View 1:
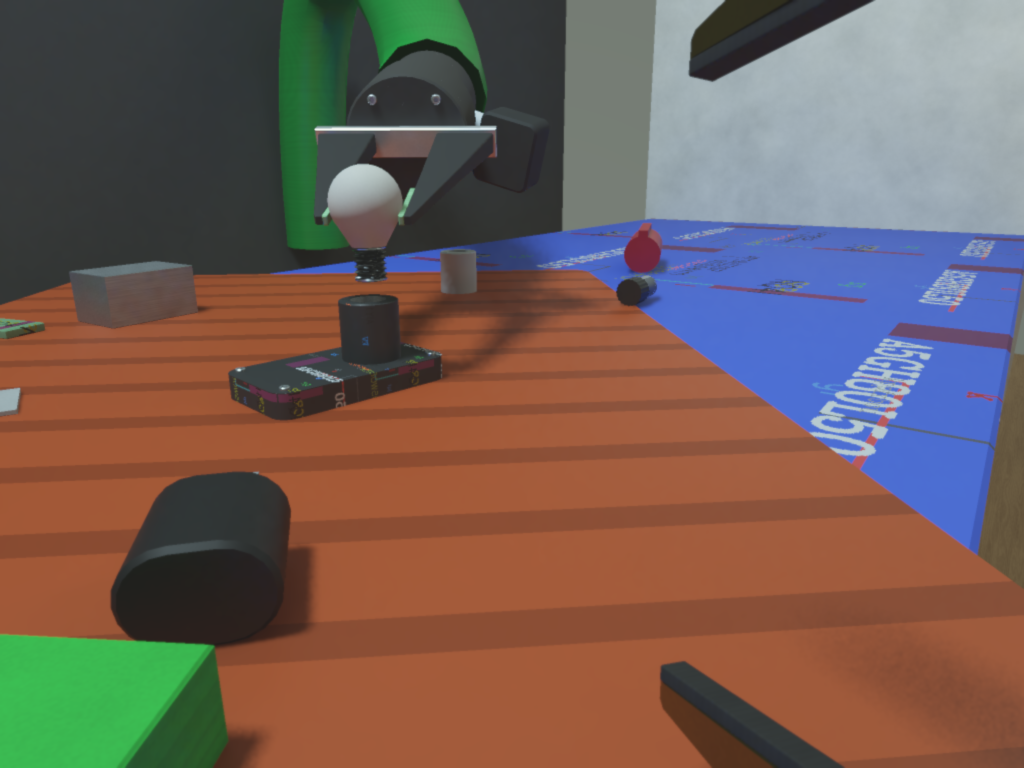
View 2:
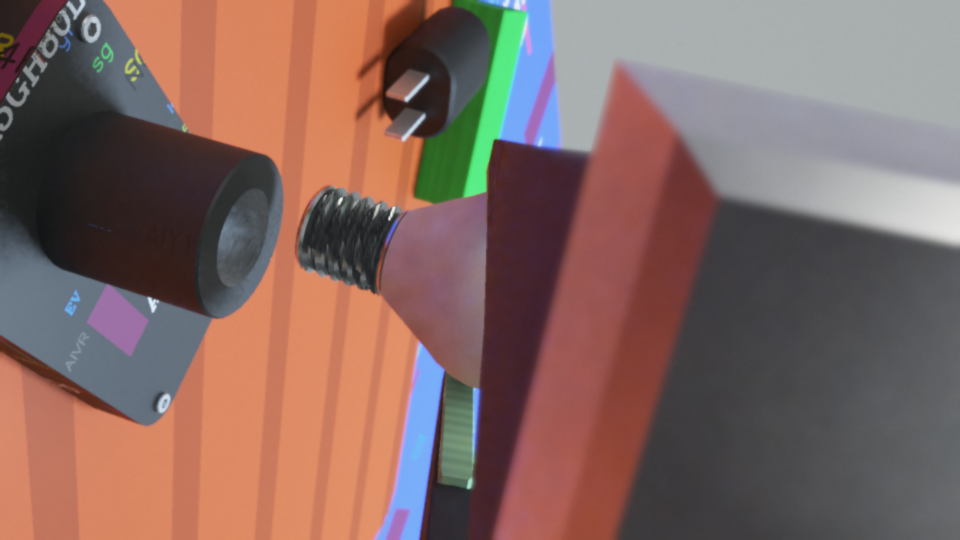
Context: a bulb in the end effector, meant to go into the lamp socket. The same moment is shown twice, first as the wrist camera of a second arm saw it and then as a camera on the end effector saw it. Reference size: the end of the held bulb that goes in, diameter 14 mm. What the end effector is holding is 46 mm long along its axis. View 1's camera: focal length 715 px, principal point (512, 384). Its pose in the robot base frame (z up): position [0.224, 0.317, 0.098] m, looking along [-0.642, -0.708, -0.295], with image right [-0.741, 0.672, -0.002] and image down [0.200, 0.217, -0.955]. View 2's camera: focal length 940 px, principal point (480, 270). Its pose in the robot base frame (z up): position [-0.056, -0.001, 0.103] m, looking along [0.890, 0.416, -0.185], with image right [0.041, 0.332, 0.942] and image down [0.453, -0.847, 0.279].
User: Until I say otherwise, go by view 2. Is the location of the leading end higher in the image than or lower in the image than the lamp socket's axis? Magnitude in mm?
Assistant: 4.6 mm higher
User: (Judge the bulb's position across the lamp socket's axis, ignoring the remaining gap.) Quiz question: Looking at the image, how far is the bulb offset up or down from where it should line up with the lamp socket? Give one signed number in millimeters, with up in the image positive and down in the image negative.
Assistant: +4.6 mm
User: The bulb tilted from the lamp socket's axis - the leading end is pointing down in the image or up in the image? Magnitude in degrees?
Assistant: 2 degrees up
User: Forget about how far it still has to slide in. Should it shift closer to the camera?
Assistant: Yes
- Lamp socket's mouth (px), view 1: (368, 299)
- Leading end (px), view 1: (371, 280)
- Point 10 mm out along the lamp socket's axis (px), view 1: (366, 275)
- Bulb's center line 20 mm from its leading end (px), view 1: (367, 231)
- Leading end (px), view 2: (315, 226)
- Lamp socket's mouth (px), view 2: (244, 237)
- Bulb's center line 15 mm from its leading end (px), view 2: (406, 256)
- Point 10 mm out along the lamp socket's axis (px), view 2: (304, 256)
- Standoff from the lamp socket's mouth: 9.0 mm
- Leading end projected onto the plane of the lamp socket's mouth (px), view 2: (262, 210)
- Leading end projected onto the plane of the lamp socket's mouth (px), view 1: (372, 301)
